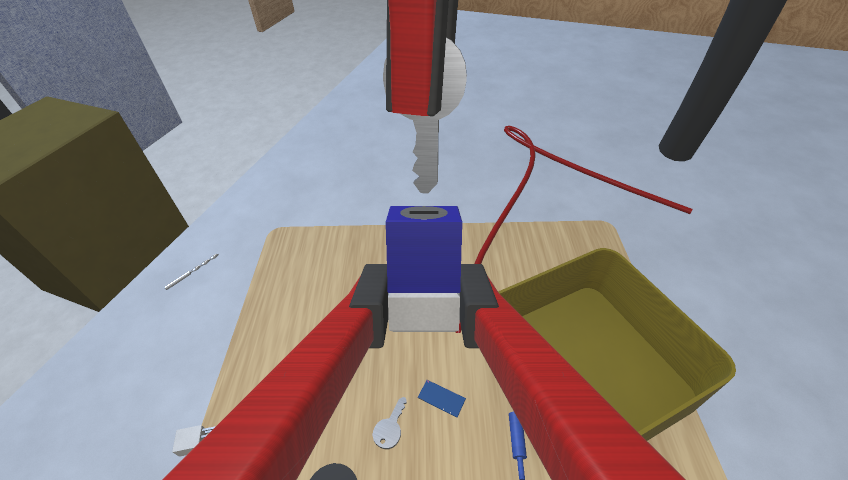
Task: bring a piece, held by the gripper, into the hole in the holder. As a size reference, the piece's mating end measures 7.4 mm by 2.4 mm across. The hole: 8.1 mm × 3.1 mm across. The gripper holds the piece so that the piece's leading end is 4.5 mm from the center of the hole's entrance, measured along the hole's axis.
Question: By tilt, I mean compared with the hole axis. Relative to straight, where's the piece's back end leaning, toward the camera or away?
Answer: It's leaning toward the camera.
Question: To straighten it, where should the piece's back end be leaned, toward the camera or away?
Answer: It should be leaned away from the camera.
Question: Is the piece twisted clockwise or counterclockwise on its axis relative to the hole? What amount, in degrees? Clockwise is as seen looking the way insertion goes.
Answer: 7 degrees clockwise
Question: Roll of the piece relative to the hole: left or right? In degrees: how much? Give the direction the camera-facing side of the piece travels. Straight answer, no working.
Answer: 7 degrees left
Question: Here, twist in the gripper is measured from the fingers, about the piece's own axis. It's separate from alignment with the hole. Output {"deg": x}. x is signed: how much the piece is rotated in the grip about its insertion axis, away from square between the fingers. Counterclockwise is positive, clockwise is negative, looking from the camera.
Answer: {"deg": 7}
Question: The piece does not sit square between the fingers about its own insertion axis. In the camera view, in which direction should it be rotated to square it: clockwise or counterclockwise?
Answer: Clockwise
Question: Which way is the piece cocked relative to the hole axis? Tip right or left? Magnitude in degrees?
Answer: 0 degrees
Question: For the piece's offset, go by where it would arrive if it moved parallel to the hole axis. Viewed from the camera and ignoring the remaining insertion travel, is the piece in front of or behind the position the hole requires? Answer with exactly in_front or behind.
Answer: behind
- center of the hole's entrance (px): (424, 212)
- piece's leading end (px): (424, 192)
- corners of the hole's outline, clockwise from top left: (409, 211), (438, 211), (438, 214), (409, 214)
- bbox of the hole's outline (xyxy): [409, 211, 438, 214]
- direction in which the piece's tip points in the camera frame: [0.00, 0.91, 0.42]
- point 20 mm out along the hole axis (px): (424, 139)
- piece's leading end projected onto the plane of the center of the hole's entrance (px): (424, 207)
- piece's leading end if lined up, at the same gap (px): (424, 196)
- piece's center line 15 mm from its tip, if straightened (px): (424, 139)
